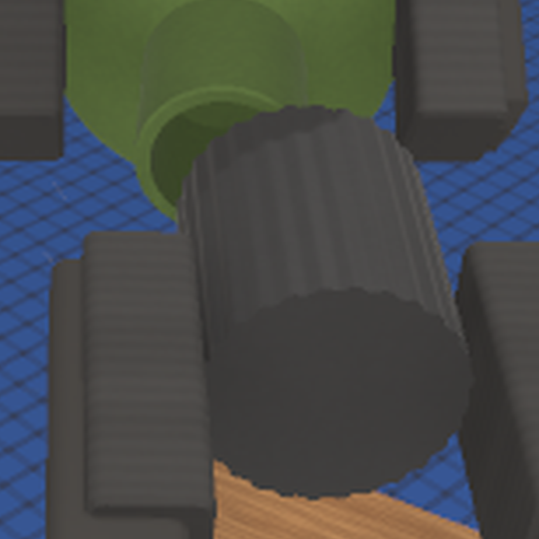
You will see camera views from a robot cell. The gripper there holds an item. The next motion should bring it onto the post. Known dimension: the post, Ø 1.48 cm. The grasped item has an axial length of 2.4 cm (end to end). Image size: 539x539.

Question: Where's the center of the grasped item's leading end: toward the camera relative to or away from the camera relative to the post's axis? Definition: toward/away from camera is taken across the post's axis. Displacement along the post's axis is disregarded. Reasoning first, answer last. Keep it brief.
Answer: Leading end at [300, 209], post at [222, 163]
Gap along the axis ≈ 2.9 mm
Pushed straight on, it lands at [299, 190]
Its miss has a component of 27.6 px away from the camera
Scale that way ≈ 9.91 px/mm
Offset = 27.6 / 9.91 = 2.8 mm
=> Away

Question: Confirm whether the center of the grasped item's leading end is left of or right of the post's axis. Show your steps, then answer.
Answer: Leading end at [300, 209], post at [222, 163]
Gap along the axis ≈ 2.9 mm
Pushed straight on, it lands at [299, 190]
Its miss has a component of 77.3 px right
Scale that way ≈ 11.87 px/mm
Offset = 77.3 / 11.87 = 6.5 mm
=> Right

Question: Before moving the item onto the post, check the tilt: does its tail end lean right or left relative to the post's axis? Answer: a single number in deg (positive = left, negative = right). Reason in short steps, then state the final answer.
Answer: Leading end at [300, 209]
20 mm back along its center line: [328, 367]
If it were straight, that would be at [306, 364]
The difference has a component of 22.5 px right
At about 13.42 px/mm, that's 22.5 / 13.42 = 1.7 mm
Its tail end leans asin(1.7 / 20) = 5° that way, so its leading end points left
=> -5

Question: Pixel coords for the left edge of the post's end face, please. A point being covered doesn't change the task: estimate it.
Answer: [134, 164]

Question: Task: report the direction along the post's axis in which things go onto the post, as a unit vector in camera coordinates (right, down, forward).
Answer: [0.11, -0.60, 0.79]

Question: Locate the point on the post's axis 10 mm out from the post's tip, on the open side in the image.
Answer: [220, 233]
